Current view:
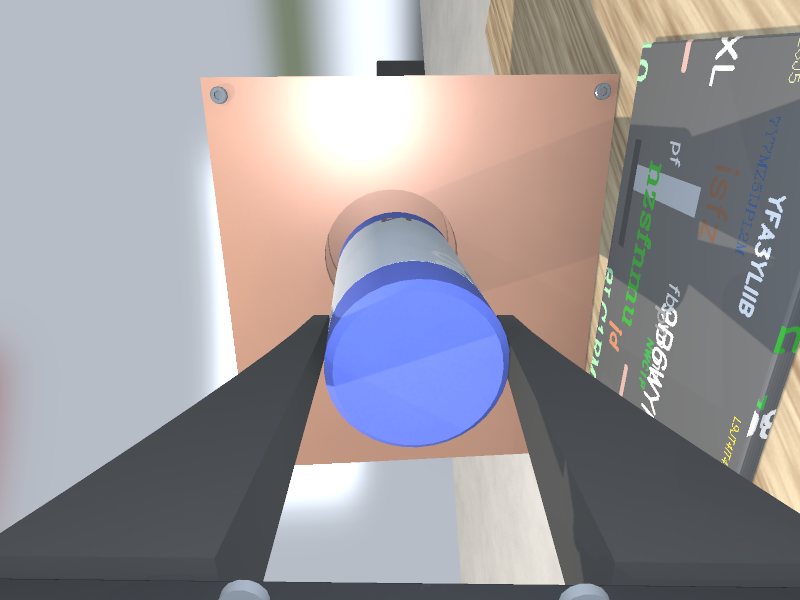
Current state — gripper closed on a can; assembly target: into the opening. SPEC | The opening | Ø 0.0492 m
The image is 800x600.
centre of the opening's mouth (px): (391, 256)
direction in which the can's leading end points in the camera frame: [-0.07, -0.34, 0.94]
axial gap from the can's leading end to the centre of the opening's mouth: 3.6 mm
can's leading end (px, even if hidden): (395, 268)
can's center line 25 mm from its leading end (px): (400, 289)
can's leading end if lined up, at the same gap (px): (392, 259)
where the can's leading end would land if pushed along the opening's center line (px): (395, 265)
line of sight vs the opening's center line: 15°

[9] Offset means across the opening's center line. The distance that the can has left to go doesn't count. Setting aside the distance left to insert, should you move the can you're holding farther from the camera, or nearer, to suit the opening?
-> Nearer
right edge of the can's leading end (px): (446, 257)
